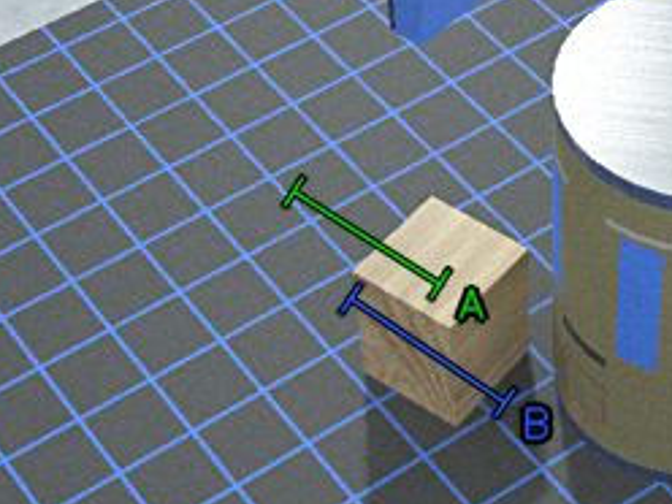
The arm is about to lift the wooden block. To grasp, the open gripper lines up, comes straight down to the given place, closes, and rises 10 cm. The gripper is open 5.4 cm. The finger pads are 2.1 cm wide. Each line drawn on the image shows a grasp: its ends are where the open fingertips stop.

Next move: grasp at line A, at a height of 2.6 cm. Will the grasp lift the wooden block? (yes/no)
no
